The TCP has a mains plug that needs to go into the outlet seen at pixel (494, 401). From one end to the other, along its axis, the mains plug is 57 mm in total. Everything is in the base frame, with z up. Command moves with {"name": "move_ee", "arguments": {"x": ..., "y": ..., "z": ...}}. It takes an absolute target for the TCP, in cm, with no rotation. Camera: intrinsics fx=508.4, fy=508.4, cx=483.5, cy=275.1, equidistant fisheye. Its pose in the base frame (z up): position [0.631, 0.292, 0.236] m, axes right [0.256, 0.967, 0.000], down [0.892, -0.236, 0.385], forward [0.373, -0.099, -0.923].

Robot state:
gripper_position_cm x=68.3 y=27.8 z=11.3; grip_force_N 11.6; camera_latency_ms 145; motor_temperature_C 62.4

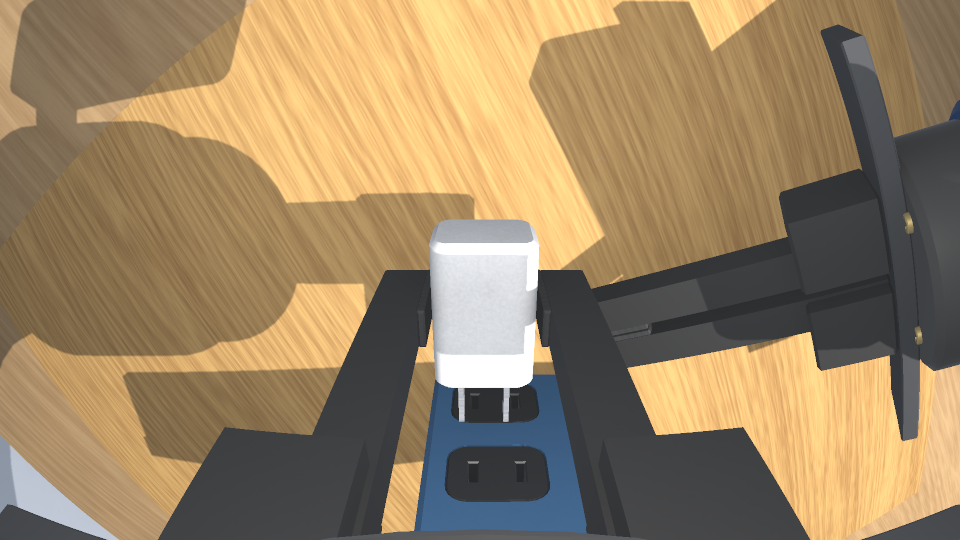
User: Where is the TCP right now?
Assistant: x=68.3 y=27.8 z=11.3
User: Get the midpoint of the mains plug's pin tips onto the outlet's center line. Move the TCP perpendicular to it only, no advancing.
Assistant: {"name": "move_ee", "arguments": {"x": 68.4, "y": 28.1, "z": 10.2}}
